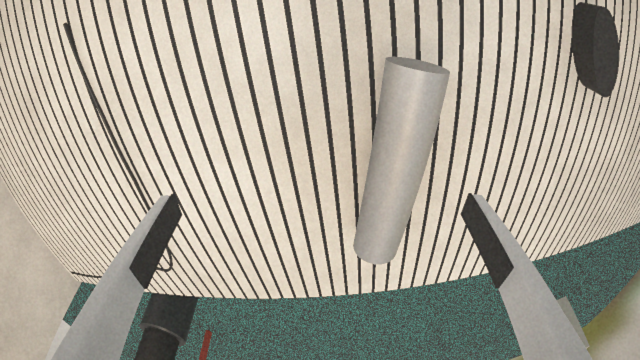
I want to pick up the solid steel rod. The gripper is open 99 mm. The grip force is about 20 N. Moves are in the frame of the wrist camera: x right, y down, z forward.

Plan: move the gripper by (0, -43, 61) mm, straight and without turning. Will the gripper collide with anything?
Yes
